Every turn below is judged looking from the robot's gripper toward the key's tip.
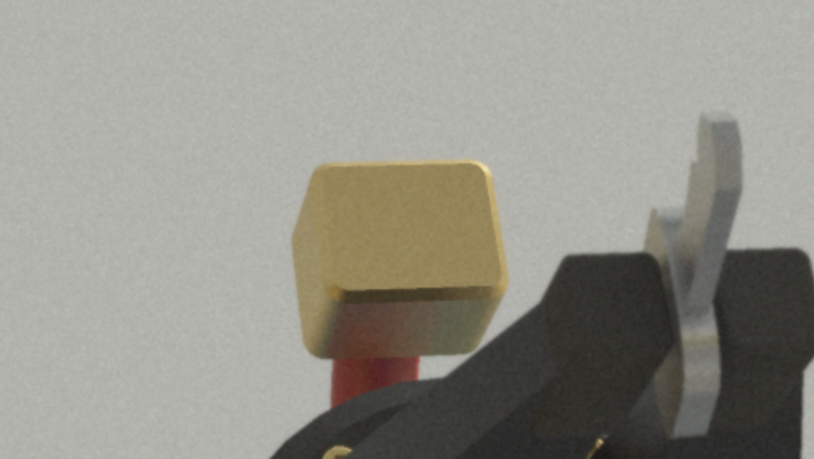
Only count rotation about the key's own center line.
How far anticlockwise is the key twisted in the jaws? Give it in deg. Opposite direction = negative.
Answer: +1
